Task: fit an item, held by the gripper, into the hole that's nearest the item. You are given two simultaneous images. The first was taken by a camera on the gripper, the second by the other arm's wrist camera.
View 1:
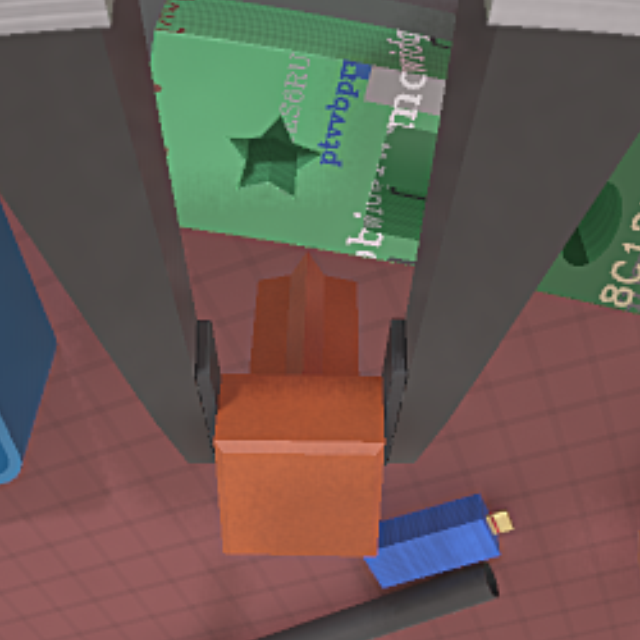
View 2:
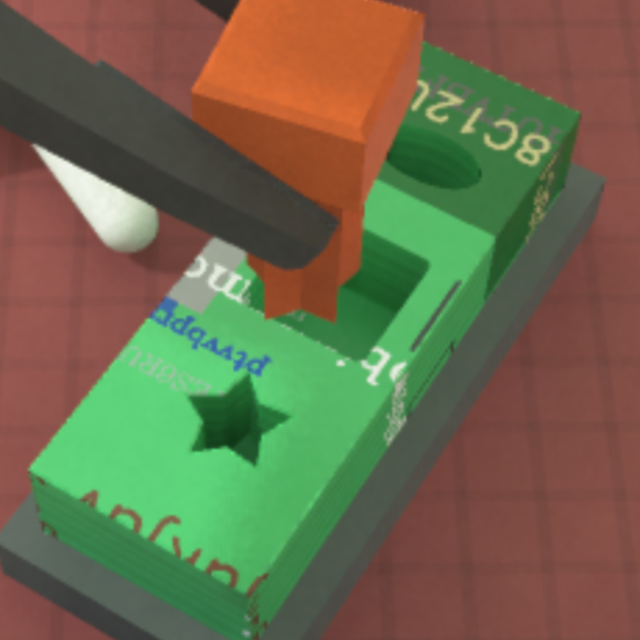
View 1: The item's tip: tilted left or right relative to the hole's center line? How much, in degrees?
0°
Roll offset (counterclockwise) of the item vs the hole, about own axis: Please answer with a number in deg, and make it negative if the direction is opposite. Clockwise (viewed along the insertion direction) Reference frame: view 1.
11
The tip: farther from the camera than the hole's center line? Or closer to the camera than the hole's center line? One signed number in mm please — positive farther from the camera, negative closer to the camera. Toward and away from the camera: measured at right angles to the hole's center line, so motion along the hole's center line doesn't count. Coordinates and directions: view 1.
6.6
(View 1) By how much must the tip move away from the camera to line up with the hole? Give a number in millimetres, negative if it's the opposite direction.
-6.6
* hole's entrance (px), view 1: (272, 159)
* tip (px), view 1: (307, 293)
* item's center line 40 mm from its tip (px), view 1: (300, 484)
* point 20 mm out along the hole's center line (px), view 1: (266, 221)
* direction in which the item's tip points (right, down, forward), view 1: [0.04, -0.77, 0.63]
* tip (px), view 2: (302, 282)
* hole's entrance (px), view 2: (234, 419)
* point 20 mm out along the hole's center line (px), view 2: (232, 342)
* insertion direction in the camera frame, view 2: [0.00, 0.52, 0.85]
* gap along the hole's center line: 28.9 mm
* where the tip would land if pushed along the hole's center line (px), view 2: (298, 398)
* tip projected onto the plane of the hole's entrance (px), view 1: (311, 196)
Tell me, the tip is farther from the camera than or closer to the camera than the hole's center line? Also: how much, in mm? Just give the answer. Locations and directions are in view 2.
farther, 3.4 mm
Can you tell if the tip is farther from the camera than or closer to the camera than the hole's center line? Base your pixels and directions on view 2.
farther
